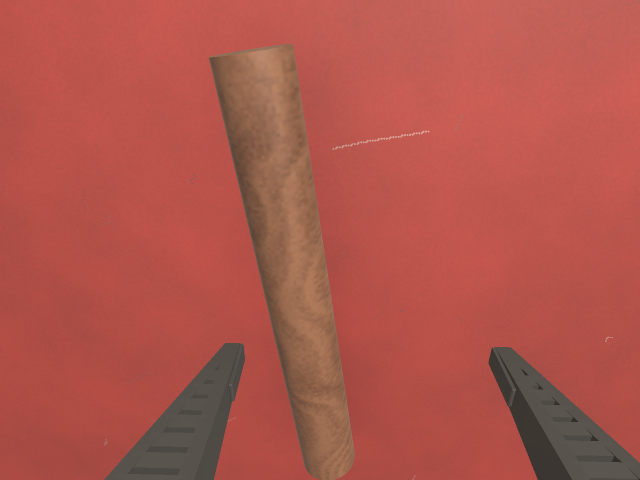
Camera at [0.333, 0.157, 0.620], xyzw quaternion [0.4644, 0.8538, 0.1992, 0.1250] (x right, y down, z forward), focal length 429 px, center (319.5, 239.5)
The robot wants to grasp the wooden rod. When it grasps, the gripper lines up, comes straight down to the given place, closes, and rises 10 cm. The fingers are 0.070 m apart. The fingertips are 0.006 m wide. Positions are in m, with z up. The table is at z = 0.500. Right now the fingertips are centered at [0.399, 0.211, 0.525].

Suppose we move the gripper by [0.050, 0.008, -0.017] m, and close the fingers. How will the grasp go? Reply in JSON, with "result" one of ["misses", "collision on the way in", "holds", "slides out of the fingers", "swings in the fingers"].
{"result": "holds"}
